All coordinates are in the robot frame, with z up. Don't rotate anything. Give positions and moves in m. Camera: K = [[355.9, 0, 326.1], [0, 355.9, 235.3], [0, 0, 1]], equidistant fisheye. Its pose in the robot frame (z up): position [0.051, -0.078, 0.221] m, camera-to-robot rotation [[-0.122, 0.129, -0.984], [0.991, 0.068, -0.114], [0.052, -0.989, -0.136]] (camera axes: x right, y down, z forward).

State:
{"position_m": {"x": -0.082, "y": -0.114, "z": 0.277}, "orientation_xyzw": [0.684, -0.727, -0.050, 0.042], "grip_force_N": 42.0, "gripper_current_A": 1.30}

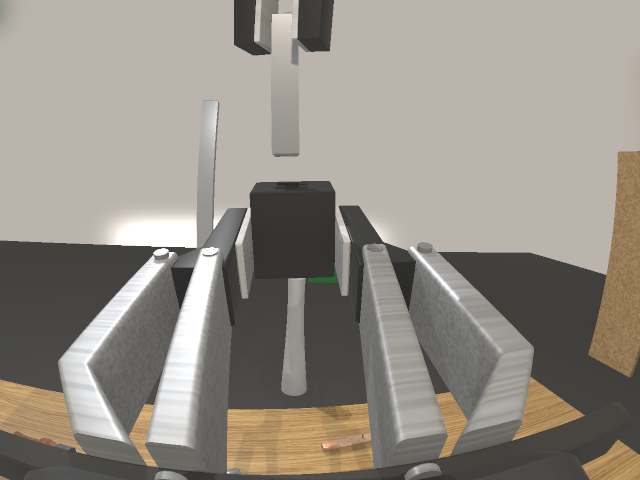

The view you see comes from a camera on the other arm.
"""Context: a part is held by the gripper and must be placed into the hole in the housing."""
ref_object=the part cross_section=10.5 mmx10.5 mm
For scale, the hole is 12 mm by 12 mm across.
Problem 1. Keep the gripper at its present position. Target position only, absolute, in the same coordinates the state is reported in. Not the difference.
{"x": -0.082, "y": -0.114, "z": 0.277}
